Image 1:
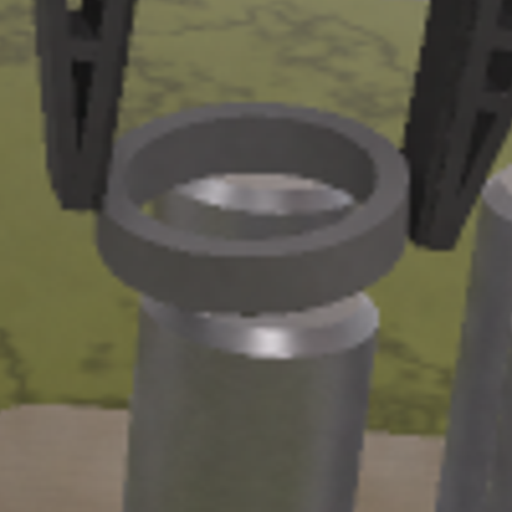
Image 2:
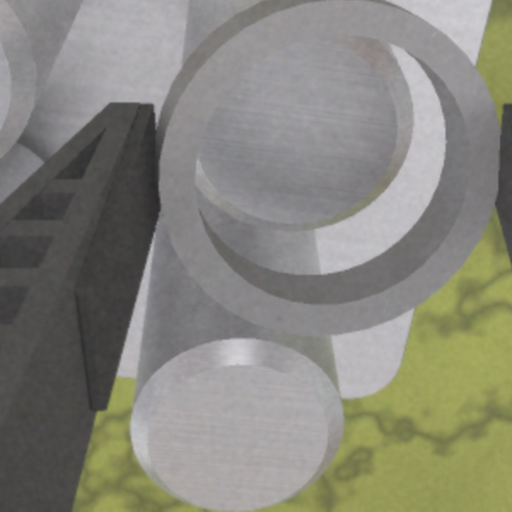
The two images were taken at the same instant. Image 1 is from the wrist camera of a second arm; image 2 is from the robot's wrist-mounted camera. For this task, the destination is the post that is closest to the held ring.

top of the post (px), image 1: [262, 287]
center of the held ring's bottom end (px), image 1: [251, 234]
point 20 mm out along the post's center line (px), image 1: [282, 100]
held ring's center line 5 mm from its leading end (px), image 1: [250, 190]
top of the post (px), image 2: [296, 133]
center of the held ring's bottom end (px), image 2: [320, 152]
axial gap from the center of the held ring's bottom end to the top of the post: 6 mm
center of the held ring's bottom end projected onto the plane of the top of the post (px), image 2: [315, 126]
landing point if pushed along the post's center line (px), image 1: [245, 290]
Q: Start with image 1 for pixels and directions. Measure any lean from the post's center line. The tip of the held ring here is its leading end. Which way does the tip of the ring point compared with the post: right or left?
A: Right
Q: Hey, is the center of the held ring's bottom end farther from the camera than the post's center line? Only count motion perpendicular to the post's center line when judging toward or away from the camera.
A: no
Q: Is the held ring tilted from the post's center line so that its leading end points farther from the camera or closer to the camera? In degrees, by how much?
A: farther, 9 deg
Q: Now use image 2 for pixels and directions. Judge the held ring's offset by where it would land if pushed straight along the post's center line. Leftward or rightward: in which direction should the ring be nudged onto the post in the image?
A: Leftward
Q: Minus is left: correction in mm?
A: -2 mm
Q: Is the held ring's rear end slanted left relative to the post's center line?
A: no
